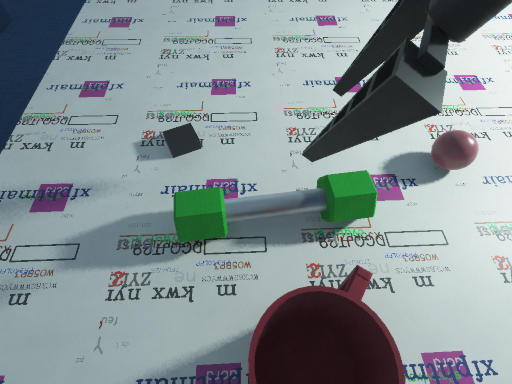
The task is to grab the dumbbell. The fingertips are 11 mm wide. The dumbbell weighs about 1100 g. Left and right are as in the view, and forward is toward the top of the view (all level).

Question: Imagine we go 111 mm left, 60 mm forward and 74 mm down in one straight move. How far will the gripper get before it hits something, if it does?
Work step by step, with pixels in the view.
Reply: Path of the gripper's tip: (323, 121) to (211, 131)
Height above the table: 99 mm to 25 mm
Nothing is in the way.
Answer: All the way
